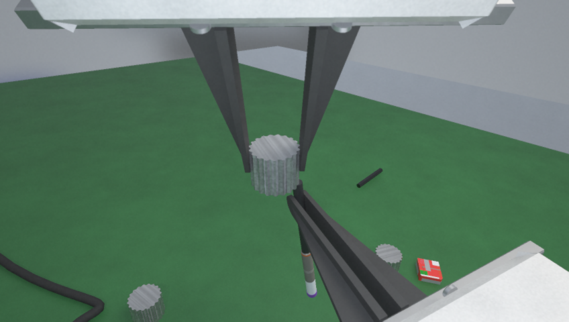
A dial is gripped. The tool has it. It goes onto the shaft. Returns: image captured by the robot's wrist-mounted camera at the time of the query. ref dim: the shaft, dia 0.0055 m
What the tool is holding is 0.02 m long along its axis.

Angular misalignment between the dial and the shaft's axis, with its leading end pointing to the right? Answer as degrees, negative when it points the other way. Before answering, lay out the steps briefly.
Leading end at (275, 181)
20 mm back along its center line: (274, 147)
If it were straight, that would be at (269, 147)
The difference has a component of 5.4 px to the right
At about 2.14 px/mm, that's 5.4 / 2.14 = 2.5 mm
Its rear end leans asin(2.5 / 20) = 7° that way, so its leading end points to the left
=> -7

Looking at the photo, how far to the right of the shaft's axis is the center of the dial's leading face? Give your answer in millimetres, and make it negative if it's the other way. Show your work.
Leading end at (275, 181), shaft at (297, 182)
Gap along the axis ≈ 2.6 mm
Pushed straight on, it lands at (275, 185)
Its miss has a component of 21.3 px to the left
Scale that way ≈ 1.97 px/mm
Offset = 21.3 / 1.97 = 10.8 mm
=> -10.8

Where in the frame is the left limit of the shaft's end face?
(291, 183)

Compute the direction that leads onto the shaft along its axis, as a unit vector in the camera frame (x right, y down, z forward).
[0.13, 0.82, 0.56]

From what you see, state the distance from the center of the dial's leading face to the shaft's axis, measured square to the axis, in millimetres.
10.8 mm
